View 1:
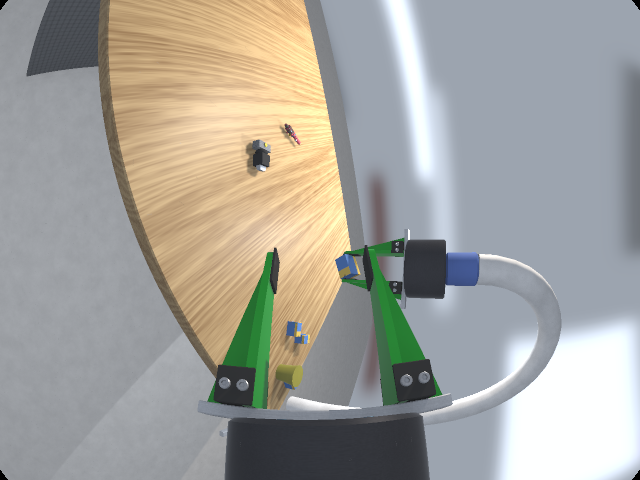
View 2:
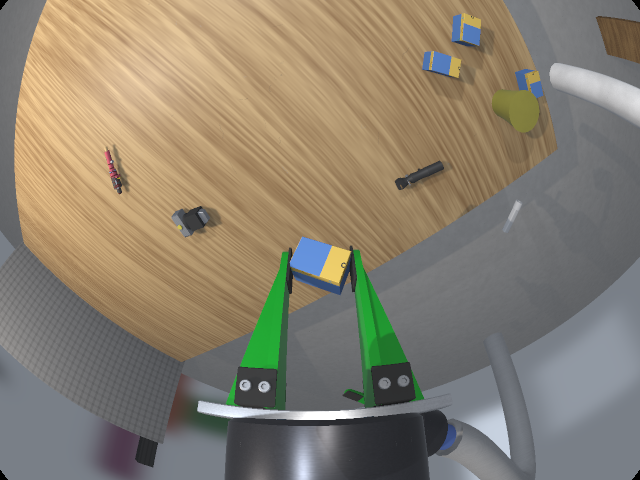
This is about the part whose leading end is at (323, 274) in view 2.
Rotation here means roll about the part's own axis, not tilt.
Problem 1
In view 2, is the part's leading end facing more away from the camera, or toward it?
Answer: Away
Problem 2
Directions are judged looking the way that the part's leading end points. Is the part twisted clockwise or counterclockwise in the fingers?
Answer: Clockwise
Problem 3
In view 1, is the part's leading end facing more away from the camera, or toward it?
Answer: Toward
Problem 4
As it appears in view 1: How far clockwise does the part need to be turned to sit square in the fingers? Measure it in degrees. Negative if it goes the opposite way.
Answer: 23.0
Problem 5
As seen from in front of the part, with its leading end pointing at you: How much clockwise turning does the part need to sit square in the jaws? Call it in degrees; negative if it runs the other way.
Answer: 23.0
